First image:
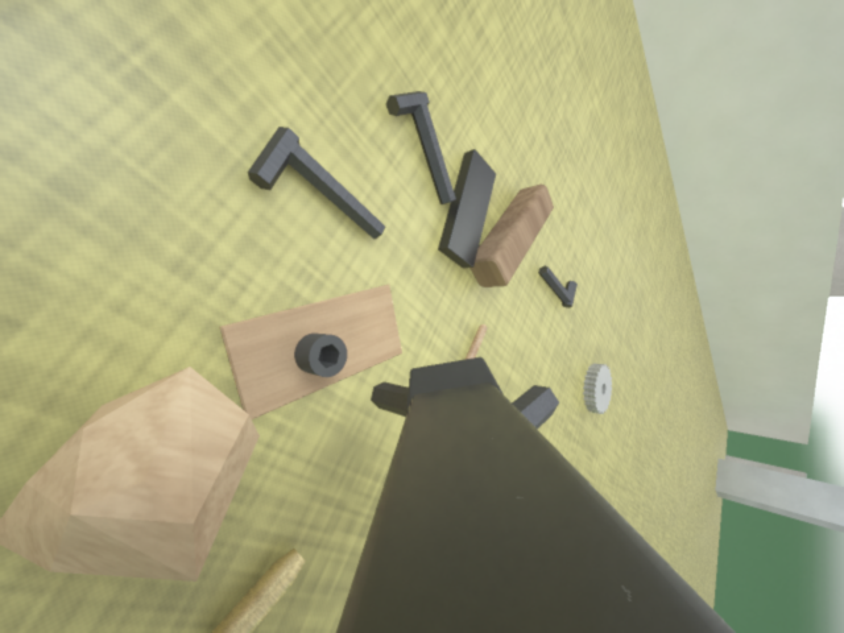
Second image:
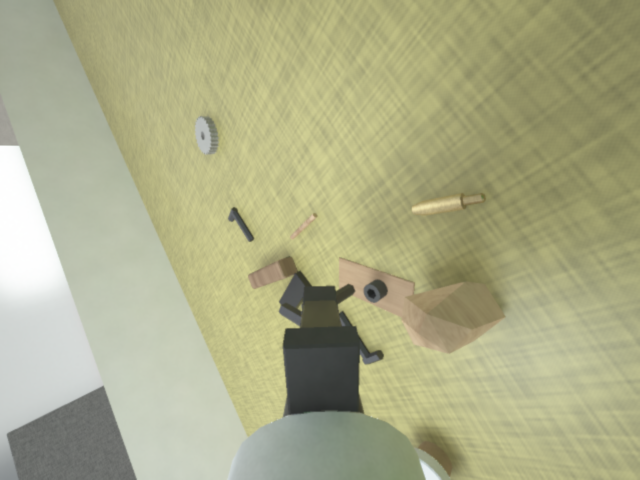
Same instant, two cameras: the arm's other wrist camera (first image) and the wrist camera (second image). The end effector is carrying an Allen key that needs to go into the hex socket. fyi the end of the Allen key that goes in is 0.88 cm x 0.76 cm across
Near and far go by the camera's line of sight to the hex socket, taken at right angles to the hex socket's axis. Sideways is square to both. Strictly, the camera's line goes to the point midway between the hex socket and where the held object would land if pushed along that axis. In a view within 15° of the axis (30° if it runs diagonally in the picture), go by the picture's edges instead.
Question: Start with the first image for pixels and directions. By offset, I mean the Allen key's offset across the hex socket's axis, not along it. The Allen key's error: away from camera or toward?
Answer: Away from the camera.
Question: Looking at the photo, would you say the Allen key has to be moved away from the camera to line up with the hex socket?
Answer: No
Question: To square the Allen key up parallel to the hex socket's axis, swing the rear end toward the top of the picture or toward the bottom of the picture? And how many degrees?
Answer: 0°
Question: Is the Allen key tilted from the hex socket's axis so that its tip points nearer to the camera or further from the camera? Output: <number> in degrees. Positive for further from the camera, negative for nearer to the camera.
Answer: 1
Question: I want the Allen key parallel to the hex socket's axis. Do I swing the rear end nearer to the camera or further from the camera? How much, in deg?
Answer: further, 1°
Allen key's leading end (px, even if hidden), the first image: (379, 394)
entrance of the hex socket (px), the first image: (329, 355)
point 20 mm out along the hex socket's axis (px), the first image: (361, 361)
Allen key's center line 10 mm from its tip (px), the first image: (399, 399)
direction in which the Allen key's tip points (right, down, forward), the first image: [-0.70, -0.01, 0.72]
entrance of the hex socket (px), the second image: (371, 293)
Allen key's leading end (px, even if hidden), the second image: (351, 288)
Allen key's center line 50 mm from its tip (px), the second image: (300, 320)
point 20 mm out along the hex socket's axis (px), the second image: (355, 304)
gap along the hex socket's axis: 22 mm
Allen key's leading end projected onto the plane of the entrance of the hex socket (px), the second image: (368, 278)
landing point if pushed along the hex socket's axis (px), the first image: (343, 384)
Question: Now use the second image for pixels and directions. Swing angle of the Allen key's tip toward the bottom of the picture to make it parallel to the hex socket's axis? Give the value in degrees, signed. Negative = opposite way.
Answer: 1
